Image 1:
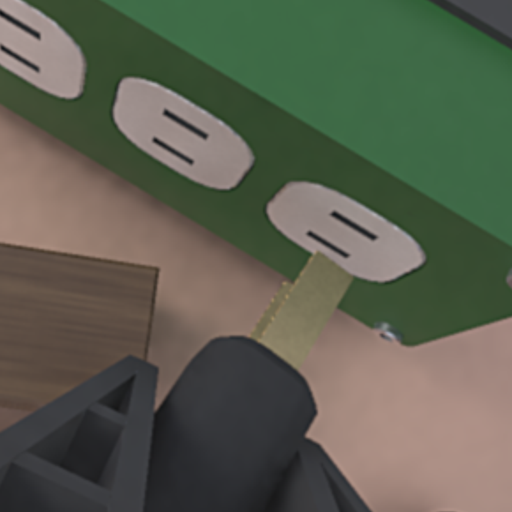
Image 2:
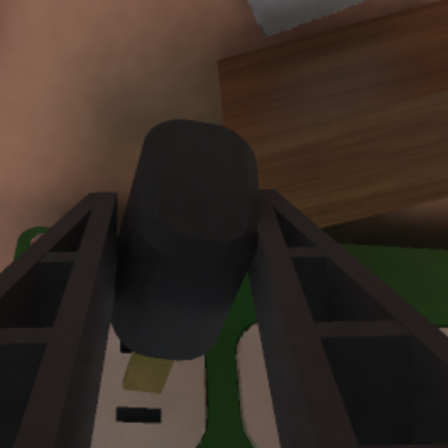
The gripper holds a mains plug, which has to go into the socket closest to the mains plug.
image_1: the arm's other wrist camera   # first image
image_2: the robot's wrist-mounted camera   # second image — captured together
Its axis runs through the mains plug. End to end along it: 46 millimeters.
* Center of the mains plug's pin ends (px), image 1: [317, 278]
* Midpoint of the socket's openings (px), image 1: [340, 235]
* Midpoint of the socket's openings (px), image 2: [139, 379]
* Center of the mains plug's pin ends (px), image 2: [143, 348]
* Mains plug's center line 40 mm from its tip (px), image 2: [194, 203]
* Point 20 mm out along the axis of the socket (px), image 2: [149, 294]
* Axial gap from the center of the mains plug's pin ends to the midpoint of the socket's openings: 0.76 cm
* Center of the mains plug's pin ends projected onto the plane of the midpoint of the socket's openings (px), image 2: [140, 379]
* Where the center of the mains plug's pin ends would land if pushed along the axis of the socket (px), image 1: [340, 235]
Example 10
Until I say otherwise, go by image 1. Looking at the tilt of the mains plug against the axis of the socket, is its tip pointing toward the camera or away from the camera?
Away
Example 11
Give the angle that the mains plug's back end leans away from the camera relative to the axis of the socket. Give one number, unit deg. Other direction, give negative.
-12
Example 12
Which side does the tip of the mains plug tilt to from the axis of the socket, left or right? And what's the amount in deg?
Right, 4°
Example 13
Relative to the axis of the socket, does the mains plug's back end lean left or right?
Left
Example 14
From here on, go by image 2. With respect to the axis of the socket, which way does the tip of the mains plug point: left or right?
Left
